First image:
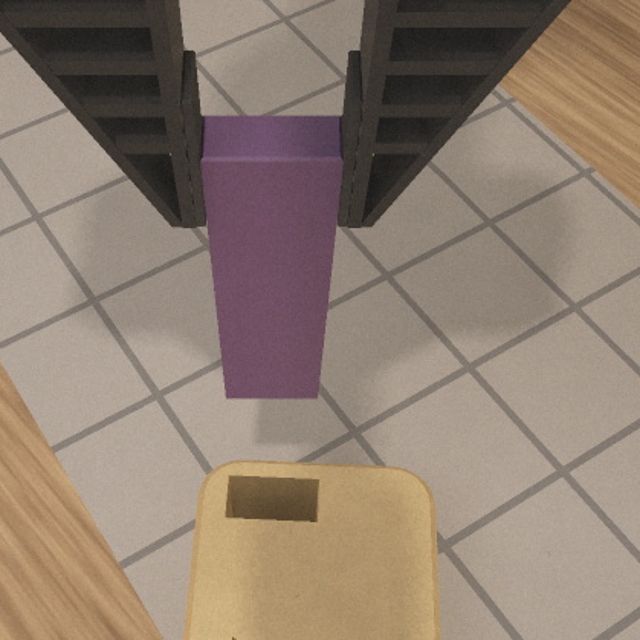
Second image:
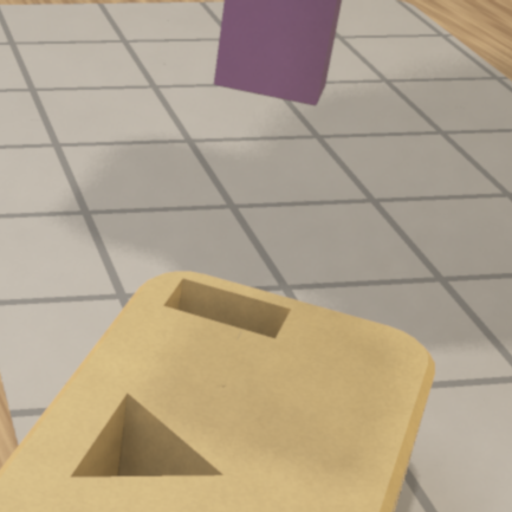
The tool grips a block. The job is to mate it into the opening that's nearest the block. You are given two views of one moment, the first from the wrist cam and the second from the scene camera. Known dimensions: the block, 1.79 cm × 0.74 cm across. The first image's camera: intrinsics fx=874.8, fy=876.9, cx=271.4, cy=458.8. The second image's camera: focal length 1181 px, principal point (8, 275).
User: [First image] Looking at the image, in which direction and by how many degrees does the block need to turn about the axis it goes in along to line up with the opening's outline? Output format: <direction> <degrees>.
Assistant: clockwise 3
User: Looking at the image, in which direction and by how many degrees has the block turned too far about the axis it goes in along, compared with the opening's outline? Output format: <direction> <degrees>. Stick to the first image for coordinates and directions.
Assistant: counterclockwise 3
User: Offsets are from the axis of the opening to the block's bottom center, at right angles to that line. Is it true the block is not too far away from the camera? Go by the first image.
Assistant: No
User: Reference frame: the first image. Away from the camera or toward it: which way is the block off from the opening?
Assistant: away
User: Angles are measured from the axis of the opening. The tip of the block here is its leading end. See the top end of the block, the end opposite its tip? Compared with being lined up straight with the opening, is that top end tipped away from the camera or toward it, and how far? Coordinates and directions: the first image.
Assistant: Toward the camera, 6 degrees.
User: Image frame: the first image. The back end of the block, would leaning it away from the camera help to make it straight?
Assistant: Yes
